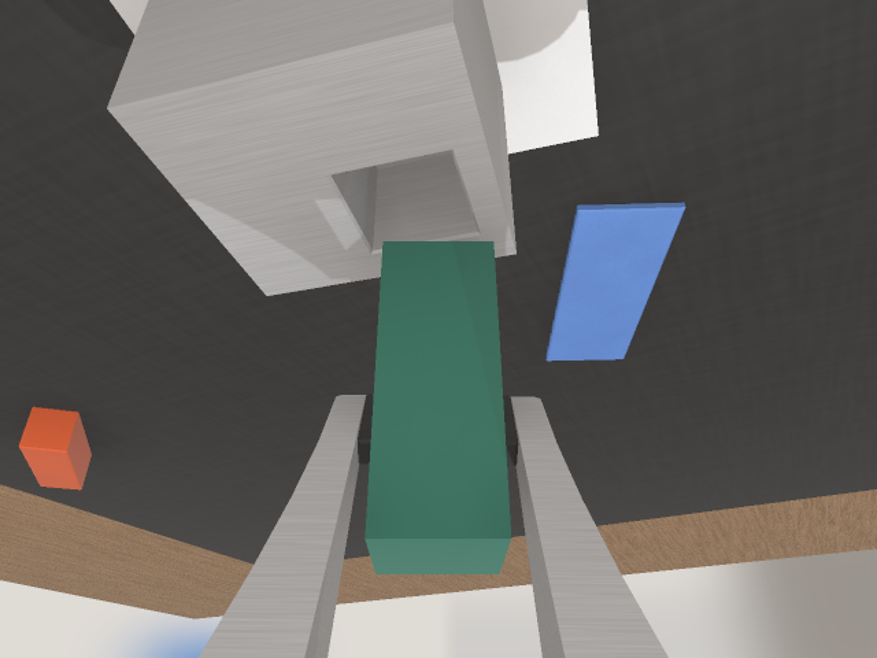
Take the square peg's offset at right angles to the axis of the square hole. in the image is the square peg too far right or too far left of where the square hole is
too far right
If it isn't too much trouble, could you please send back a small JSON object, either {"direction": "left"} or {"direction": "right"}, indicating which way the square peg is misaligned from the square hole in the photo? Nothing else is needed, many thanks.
{"direction": "right"}
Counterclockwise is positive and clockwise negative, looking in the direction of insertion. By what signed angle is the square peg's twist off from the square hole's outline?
-15°
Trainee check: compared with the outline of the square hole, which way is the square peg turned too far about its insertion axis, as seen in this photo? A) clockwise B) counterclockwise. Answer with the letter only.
A
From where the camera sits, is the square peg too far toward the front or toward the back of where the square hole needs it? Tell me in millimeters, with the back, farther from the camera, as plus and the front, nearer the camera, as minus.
+12.9 mm
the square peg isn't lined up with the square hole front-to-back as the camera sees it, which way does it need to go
forward, toward the camera
